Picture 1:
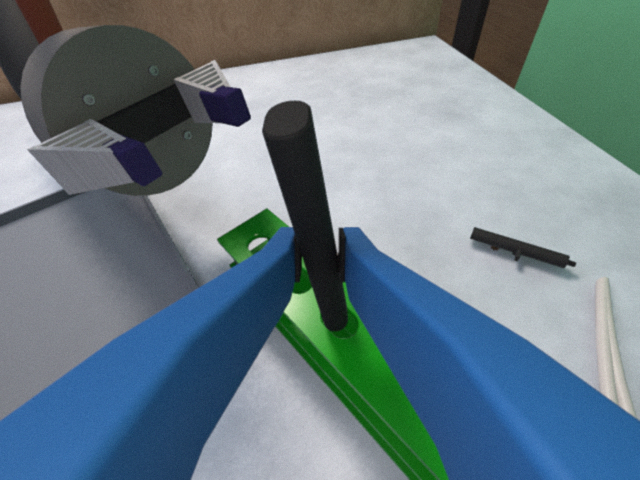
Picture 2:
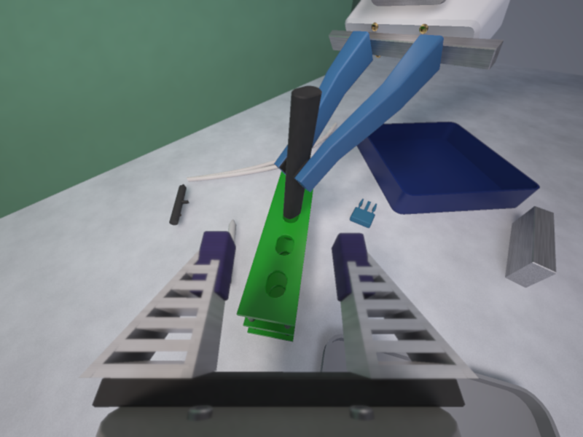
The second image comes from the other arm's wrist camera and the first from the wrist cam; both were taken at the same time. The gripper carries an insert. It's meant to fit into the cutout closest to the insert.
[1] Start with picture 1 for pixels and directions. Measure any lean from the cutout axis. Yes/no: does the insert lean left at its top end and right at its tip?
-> yes
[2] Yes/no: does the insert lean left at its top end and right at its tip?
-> yes
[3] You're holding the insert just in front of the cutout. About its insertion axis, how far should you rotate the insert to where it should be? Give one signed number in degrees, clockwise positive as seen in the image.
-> -41.9°
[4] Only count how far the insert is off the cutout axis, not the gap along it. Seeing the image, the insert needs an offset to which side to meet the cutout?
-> The right
